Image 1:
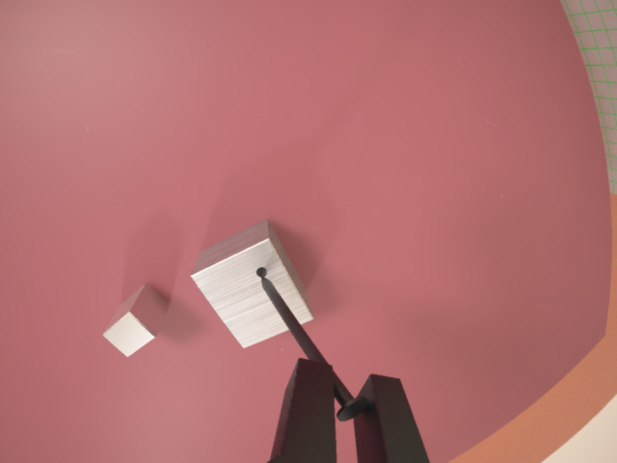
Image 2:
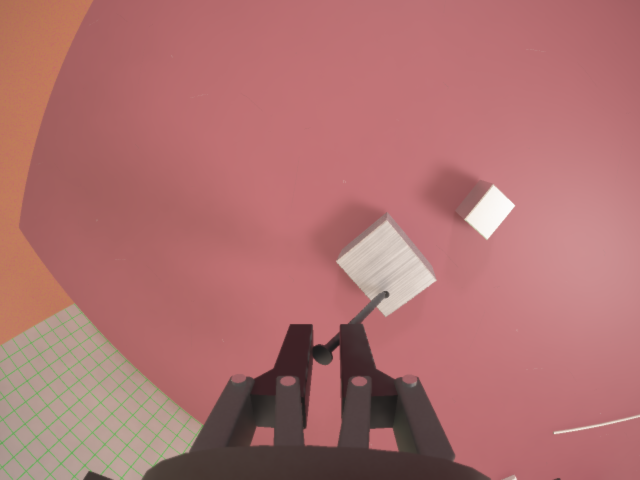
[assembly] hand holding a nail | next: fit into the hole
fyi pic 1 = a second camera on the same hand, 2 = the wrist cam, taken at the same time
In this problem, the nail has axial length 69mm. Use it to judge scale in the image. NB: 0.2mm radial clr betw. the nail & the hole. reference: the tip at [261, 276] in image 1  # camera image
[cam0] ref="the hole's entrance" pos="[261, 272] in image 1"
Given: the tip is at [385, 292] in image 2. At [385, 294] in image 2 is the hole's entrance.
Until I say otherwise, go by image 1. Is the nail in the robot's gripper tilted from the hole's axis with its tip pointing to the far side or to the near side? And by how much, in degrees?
near side, 5 deg
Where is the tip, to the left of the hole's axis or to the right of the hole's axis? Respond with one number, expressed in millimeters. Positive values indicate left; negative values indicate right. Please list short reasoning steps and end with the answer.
Tip at [261, 276], hole at [261, 272]
Gap along the axis ≈ 0.3 mm
Pushed straight in, it lands at [261, 275]
Its miss has a component of 0.4 px left
Scale that way ≈ 2.46 px/mm
Offset = 0.4 / 2.46 = 0.2 mm
Final answer: 0.2
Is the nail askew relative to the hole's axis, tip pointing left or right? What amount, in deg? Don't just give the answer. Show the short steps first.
Tip at [261, 276]
50 mm back along its center line: [319, 363]
If it were straight, that would be at [264, 363]
The difference has a component of 57.2 px right
At about 3.55 px/mm, that's 57.2 / 3.55 = 16.1 mm
Its tail end leans asin(16.1 / 50) = 19° that way, so its tip points left
Final answer: left, 19 deg
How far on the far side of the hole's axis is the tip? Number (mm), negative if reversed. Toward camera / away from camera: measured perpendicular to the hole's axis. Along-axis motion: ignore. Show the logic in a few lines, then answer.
Image 1: tip at [261, 276], hole at [261, 272]
Image 2: tip at [385, 292], hole at [385, 294]
Let g be the gap along the axis, d the offset away from image 1's camera, and s the offset to the right in image 1
s ≈ -0.2 mm
In image 1 it looks 1.6 mm out along the axis: 0.47 g + 0.88 d = 1.6
In image 2 it looks -1.4 mm out along the axis: 0.41 g - 0.88 d + 0.23 s = -1.4
Solving: g = 0.3 mm, d = 1.7 mm
Final answer: 1.7
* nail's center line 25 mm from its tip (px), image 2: [367, 310]
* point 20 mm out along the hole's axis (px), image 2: [384, 310]
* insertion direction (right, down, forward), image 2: [0.21, -0.25, 0.94]
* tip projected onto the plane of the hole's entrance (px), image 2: [385, 291]
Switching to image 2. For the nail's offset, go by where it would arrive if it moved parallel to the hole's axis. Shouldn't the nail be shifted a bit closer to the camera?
No
